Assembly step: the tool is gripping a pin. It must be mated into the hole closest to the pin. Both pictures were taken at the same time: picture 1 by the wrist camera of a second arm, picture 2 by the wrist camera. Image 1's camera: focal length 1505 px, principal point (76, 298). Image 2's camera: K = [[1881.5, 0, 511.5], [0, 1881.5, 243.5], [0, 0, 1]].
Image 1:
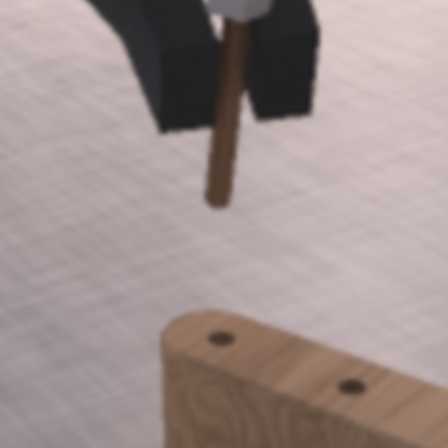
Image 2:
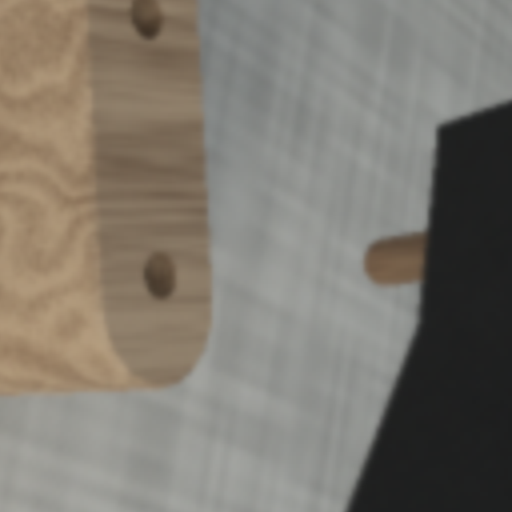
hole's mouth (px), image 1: (221, 338)
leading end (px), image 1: (216, 208)
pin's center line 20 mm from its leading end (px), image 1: (228, 96)
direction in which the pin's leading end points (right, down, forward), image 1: [-0.05, 0.88, 0.48]
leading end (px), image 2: (369, 265)
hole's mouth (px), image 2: (160, 275)
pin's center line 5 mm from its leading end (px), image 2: (410, 258)
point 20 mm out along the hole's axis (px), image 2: (320, 263)
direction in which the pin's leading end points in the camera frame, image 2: [-0.81, 0.14, 0.57]
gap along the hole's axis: 25.4 mm
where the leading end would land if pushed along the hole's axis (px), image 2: (163, 280)
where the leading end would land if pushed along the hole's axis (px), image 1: (218, 338)
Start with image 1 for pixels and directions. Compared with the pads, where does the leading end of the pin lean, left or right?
left
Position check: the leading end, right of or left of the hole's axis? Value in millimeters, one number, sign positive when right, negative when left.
-0.7
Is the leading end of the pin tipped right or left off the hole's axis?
left
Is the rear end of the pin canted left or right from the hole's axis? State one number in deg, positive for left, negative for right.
-6
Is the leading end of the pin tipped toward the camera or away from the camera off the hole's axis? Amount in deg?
1 degree toward
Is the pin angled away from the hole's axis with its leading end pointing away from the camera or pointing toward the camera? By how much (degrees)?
1 degree toward
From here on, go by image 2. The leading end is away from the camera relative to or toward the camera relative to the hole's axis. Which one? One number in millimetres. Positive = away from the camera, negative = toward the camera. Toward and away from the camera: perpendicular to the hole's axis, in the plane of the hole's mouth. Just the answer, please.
0.3
